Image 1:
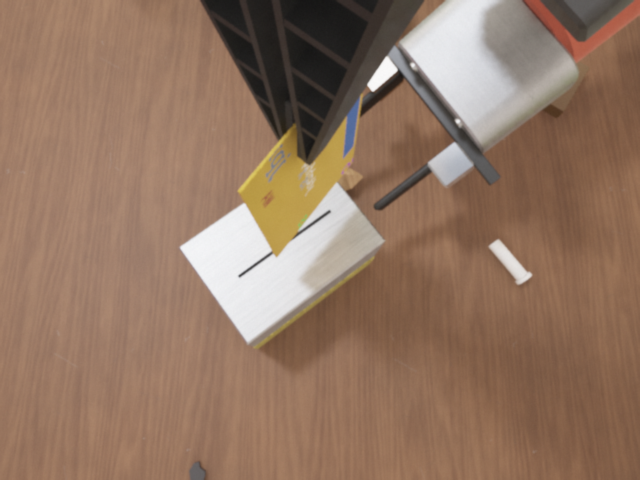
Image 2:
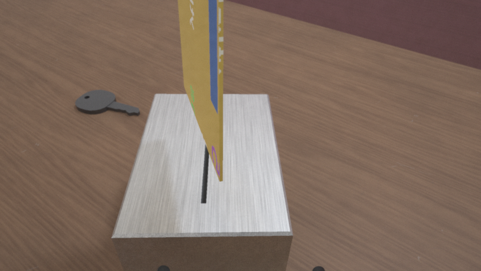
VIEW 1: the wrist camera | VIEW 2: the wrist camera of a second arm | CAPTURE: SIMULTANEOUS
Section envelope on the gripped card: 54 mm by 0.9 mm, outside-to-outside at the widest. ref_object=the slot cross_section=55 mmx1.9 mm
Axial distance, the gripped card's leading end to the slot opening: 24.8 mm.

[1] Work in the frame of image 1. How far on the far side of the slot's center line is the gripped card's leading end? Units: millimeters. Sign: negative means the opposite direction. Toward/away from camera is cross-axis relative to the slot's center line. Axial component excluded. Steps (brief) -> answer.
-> Image 1: bottom at (314, 208), slot at (285, 243)
Image 2: bottom at (199, 125), slot at (207, 149)
Let g be the gap along the axis, d the offset away from image 1's camera, and s the offset to the right in image 1
s ≈ 13.2 mm
In image 1 it looks 13.4 mm out along the axis: 0.25 g + 0.96 d - 0.12 s = 13.4
In image 2 it looks 7.9 mm out along the axis: 0.75 g - 0.44 d - 0.5 s = 7.9
Solving: g = 24.7 mm, d = 9.2 mm
=> 9.2
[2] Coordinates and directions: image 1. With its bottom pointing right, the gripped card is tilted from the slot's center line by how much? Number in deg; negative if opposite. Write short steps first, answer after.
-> Bottom at (314, 208)
50 mm back along its center line: (311, 164)
If it were straight, that would be at (320, 160)
The difference has a component of 8.7 px left
At about 3.04 px/mm, that's 8.7 / 3.04 = 2.9 mm
Its top leans asin(2.9 / 50) = 3° that way, so its bottom points right
=> 3
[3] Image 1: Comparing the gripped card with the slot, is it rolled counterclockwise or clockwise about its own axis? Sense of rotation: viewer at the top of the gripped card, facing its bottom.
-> Counterclockwise
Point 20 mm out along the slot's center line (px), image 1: (284, 231)
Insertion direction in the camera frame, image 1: [-0.05, 0.25, 0.97]
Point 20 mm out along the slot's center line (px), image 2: (205, 108)
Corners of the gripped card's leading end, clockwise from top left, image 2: (184, 88), (187, 88), (221, 178), (218, 178)
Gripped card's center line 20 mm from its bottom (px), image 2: (197, 67)
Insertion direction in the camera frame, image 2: [-0.02, 0.77, 0.64]
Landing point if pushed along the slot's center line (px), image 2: (203, 178)
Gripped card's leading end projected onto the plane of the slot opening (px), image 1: (313, 224)
